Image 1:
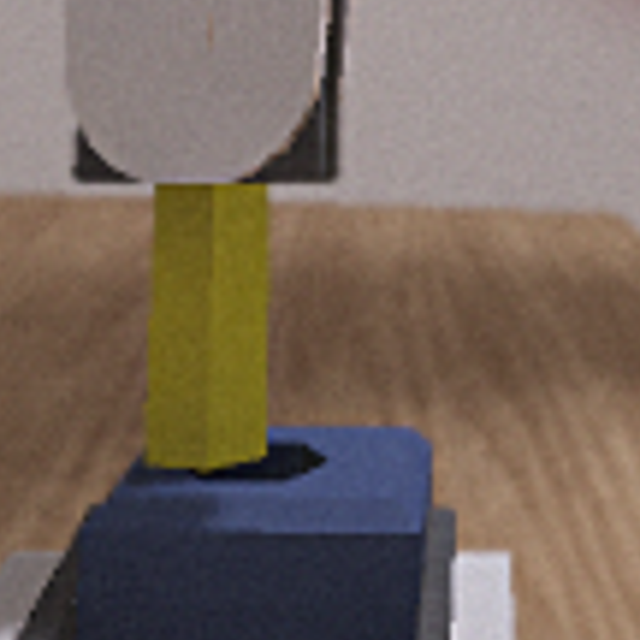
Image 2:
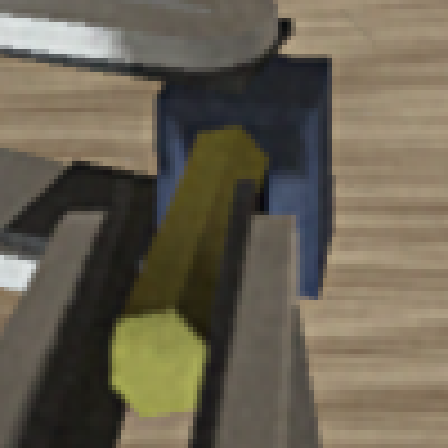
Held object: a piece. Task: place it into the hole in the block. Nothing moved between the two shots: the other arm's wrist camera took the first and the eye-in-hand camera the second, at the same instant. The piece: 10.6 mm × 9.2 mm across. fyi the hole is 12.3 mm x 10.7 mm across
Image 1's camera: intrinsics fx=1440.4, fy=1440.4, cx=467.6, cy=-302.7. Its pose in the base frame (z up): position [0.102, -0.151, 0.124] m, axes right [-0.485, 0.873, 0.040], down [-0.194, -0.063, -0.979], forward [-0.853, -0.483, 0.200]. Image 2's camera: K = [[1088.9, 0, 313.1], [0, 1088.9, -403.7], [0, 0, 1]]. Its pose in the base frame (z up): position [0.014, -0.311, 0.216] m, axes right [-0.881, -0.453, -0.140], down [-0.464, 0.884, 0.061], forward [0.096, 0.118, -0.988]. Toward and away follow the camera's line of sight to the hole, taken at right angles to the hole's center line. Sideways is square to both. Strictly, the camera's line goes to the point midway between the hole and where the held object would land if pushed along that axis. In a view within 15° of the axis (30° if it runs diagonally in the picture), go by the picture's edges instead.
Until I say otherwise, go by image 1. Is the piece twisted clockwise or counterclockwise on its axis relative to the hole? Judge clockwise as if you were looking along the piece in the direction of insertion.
clockwise

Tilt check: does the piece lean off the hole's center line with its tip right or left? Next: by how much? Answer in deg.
right, 0.7°

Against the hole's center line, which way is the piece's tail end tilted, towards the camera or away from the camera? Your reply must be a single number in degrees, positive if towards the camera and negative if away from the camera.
-2.3
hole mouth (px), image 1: [253, 460]
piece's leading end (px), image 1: [204, 451]
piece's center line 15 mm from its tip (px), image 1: [209, 249]
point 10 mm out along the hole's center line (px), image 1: [257, 325]
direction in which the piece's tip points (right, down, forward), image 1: [0.01, 0.97, -0.23]
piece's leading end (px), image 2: [227, 165]
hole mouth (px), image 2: [227, 194]
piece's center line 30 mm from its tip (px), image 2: [170, 328]
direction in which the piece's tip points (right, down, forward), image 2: [0.11, -0.01, 0.99]
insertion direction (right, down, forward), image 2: [0.14, -0.02, 0.99]
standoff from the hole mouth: 1 mm
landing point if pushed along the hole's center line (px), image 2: [228, 163]
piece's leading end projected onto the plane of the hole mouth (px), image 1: [204, 459]

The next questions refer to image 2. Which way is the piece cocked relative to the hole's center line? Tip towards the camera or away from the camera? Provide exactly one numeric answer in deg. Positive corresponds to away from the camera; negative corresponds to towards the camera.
1.8

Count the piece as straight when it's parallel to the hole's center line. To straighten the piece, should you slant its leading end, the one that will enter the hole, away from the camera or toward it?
toward
